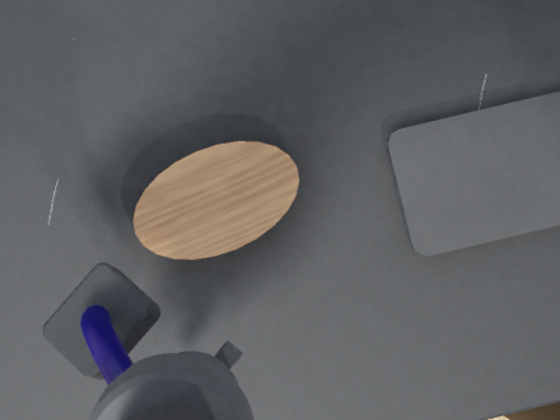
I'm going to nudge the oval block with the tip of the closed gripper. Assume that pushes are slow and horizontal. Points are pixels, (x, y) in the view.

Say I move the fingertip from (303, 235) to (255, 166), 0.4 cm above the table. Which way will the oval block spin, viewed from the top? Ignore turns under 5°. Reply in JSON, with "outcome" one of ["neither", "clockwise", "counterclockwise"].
{"outcome": "counterclockwise"}
